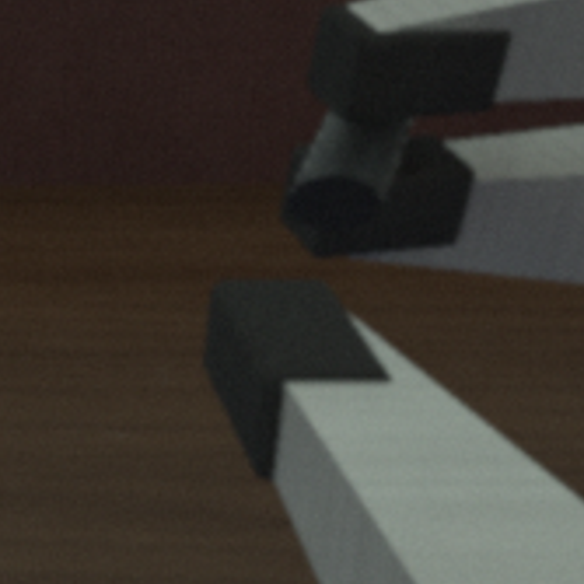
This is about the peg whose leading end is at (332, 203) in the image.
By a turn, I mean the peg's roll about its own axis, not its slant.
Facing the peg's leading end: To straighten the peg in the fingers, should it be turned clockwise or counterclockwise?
Clockwise
